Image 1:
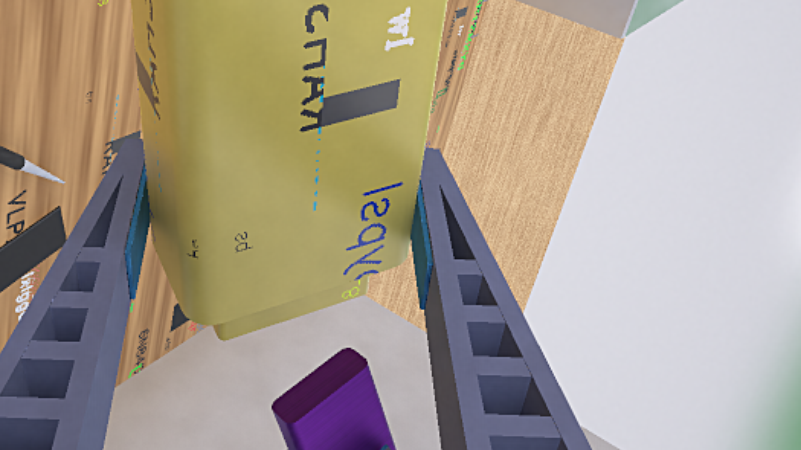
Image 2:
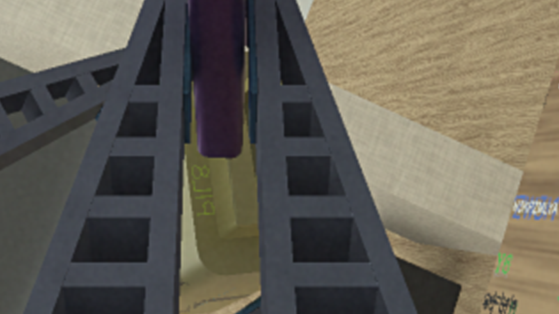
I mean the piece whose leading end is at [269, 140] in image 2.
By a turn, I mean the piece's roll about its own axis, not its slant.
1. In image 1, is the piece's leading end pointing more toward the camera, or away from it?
Away
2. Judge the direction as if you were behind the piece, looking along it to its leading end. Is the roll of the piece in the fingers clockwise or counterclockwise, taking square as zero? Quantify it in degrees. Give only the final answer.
25 degrees counterclockwise
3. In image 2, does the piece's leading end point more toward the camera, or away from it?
Toward
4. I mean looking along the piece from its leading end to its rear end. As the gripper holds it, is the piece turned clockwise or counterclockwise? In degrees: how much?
25 degrees clockwise
